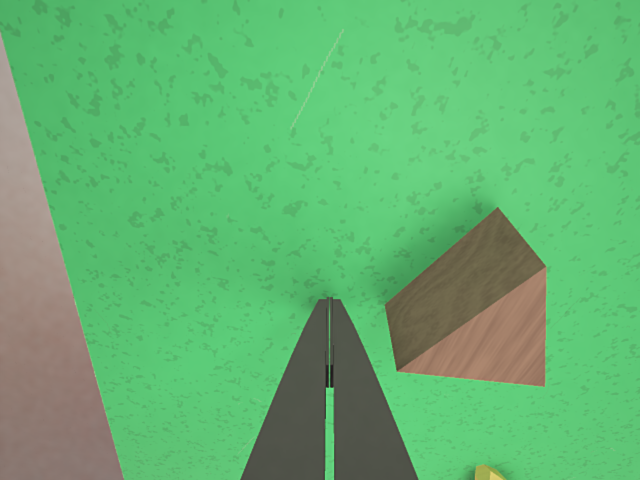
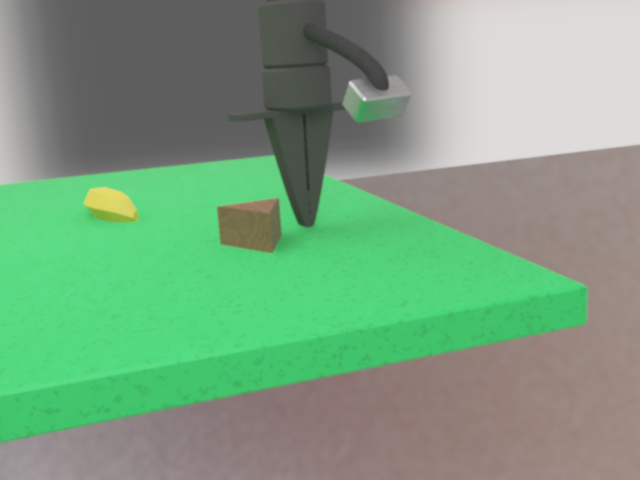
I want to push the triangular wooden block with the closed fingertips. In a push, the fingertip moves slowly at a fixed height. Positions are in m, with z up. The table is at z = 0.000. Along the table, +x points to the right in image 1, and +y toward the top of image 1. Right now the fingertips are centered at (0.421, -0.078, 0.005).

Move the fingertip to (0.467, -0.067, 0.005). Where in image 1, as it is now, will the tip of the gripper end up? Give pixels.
(433, 293)

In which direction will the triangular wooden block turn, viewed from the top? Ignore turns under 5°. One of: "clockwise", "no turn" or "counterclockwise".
counterclockwise
